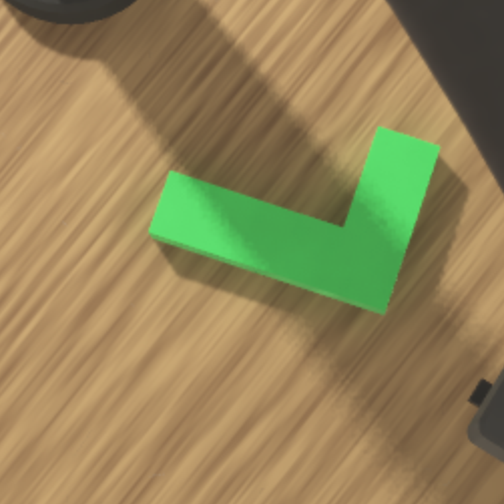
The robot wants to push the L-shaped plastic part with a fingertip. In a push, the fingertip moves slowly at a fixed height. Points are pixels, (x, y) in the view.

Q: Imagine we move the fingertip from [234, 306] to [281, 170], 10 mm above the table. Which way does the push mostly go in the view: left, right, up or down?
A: up

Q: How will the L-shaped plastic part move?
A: It slides, and turns clockwise by about 40° (seen from above).
